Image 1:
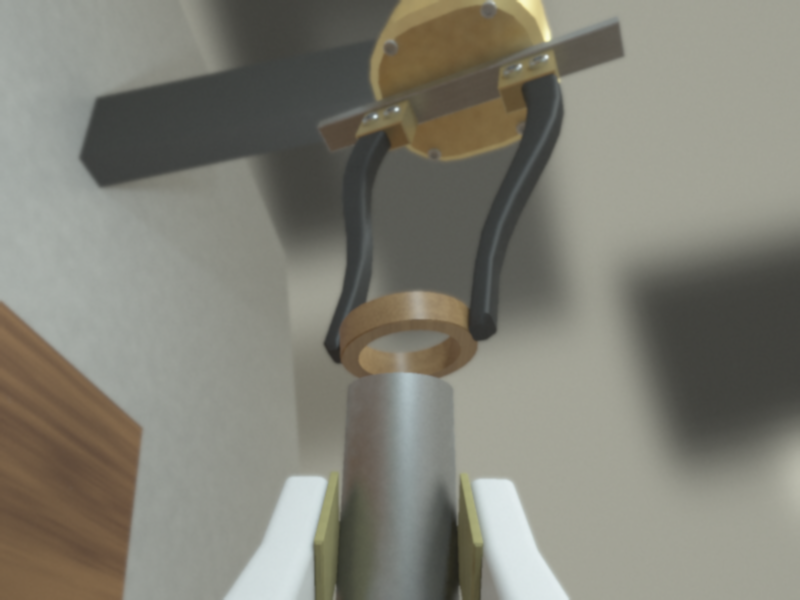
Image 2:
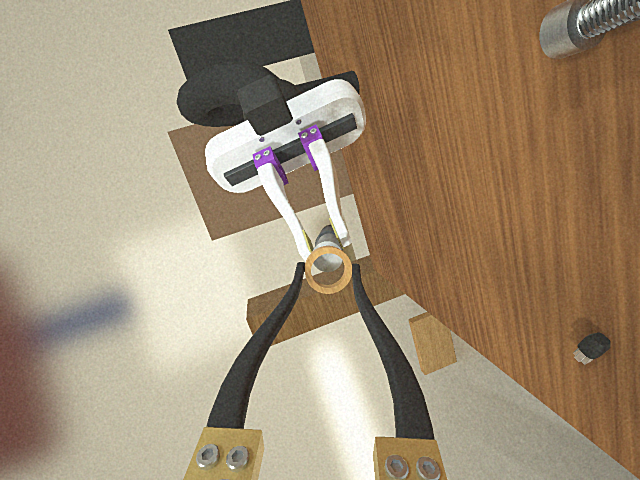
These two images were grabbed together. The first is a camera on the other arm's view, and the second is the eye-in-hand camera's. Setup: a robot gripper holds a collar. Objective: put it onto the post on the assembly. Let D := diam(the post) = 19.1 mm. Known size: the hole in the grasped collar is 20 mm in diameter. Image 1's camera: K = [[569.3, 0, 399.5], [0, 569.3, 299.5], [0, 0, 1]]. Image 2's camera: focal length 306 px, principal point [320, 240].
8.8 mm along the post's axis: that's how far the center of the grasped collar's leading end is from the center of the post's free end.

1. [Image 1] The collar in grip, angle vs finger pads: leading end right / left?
Right

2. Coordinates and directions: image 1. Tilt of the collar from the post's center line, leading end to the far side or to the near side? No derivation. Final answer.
Near side

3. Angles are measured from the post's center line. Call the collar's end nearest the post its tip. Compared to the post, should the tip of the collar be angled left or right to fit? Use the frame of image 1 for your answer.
Left.

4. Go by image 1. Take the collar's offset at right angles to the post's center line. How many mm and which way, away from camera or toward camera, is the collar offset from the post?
5.1 mm away from the camera.
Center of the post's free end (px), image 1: [400, 390]
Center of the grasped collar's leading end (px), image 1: [410, 356]
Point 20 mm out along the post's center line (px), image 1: [401, 293]
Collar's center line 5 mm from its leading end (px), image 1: [407, 333]
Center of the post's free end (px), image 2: [327, 256]
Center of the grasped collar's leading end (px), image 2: [327, 268]
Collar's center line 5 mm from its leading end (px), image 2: [328, 270]
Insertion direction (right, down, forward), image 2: [0.05, -0.10, 0.99]
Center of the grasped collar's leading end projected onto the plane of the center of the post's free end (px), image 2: [327, 265]
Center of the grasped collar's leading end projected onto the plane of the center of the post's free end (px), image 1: [409, 399]
